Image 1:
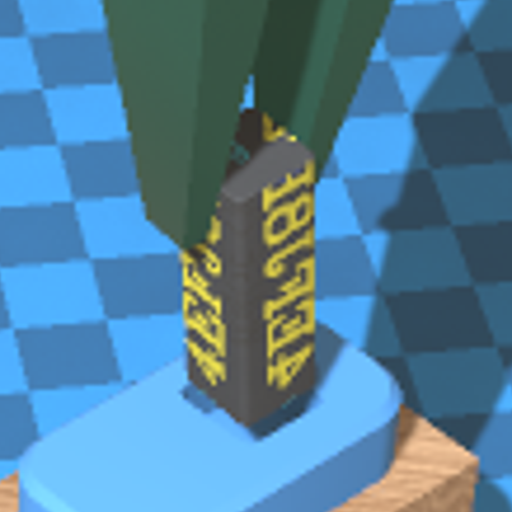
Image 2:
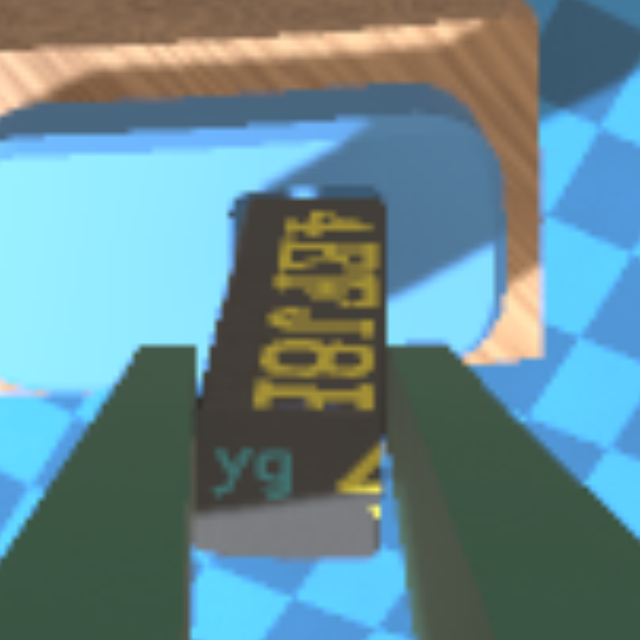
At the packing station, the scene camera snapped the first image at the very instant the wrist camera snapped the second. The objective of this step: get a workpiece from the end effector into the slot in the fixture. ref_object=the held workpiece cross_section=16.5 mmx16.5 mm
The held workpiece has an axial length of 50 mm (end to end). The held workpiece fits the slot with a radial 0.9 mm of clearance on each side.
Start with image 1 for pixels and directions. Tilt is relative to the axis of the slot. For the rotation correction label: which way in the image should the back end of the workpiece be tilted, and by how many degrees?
Right, 4°
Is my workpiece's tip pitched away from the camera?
Yes.
